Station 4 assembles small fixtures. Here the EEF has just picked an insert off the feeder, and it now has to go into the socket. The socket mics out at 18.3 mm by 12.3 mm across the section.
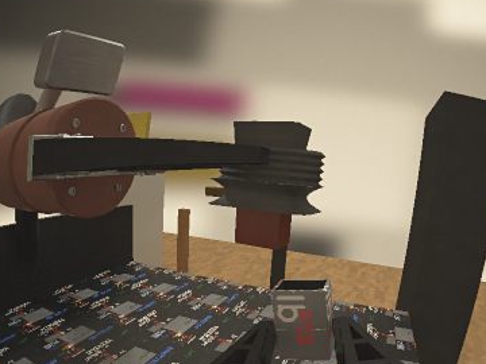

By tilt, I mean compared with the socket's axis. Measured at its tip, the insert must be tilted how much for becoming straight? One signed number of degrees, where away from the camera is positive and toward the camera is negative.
-3°
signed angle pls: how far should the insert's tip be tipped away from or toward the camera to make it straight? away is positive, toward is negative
-3°
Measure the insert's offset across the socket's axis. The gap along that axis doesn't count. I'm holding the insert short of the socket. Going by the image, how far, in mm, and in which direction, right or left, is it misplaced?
14 mm, left
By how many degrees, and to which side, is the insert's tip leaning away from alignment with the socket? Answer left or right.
9 degrees, left
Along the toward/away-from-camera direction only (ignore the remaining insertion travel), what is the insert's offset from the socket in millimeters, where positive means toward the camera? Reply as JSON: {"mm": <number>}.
{"mm": -4}
